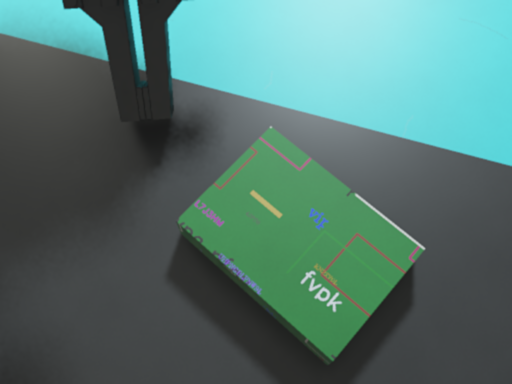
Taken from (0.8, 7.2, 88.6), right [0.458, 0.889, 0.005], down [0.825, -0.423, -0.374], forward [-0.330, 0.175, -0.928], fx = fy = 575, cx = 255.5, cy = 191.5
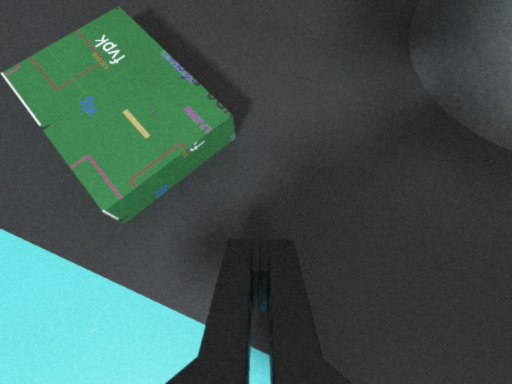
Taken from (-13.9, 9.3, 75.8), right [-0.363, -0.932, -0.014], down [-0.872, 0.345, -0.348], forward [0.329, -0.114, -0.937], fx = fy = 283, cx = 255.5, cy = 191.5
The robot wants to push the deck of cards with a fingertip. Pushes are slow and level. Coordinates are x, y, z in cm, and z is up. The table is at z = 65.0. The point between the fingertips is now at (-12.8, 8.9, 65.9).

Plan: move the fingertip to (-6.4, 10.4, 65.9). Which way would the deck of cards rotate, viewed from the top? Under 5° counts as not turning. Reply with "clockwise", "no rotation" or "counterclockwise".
counterclockwise

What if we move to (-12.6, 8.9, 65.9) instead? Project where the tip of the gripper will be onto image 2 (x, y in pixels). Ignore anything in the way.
(258, 254)

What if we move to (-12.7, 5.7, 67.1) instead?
(351, 214)
